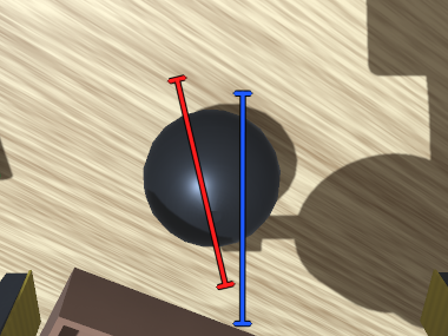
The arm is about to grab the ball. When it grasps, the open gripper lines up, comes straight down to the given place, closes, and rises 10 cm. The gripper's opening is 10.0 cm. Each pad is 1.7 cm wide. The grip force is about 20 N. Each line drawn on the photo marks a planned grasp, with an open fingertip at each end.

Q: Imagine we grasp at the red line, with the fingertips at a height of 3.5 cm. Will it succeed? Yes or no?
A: Yes
